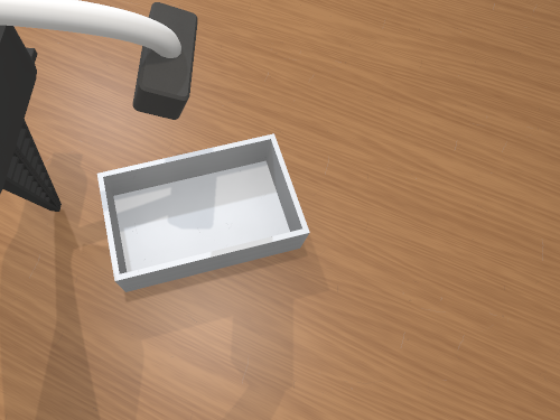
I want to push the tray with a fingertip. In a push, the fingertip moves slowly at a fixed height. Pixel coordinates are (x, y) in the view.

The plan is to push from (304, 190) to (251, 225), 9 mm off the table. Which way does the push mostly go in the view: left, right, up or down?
left

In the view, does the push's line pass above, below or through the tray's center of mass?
Below it

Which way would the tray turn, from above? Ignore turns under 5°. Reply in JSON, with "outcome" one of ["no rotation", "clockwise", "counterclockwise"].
{"outcome": "clockwise"}
